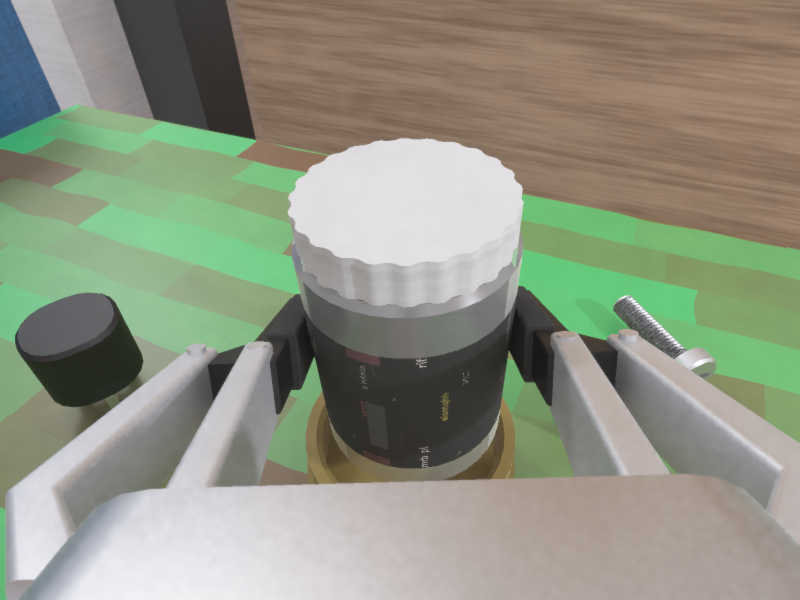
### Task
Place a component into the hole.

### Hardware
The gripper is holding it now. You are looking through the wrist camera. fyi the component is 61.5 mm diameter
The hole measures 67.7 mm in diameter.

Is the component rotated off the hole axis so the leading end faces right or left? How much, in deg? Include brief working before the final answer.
Leading end at (413, 409)
50 mm back along its center line: (409, 311)
If it were straight, that would be at (412, 309)
The difference has a component of 3.3 px left
At about 3.29 px/mm, that's 3.3 / 3.29 = 1.0 mm
Its back end leans asin(1.0 / 50) = 1° that way, so its leading end points right
Answer: Right, 1 deg

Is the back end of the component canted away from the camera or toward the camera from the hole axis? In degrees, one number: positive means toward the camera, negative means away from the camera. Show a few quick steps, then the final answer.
If it were straight, the component would be seen about 36° from end-on
It's seen about 35° from end-on
Its back end leans 36 - 35 = 1° toward the camera, so its leading end points away from the camera
Answer: +1

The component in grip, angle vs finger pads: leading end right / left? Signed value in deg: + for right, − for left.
0

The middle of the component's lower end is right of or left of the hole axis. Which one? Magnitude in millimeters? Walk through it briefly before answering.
Leading end at (413, 409), hole at (409, 426)
Gap along the axis ≈ 11.9 mm
Pushed straight in, it lands at (413, 427)
Its miss has a component of 3.9 px right
Scale that way ≈ 2.61 px/mm
Offset = 3.9 / 2.61 = 1.5 mm
Answer: Right, 1.5 mm
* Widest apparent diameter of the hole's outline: 177 px
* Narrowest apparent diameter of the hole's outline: 150 px
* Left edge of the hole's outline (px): (322, 427)
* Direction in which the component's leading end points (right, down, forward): [0.04, 0.73, 0.68]
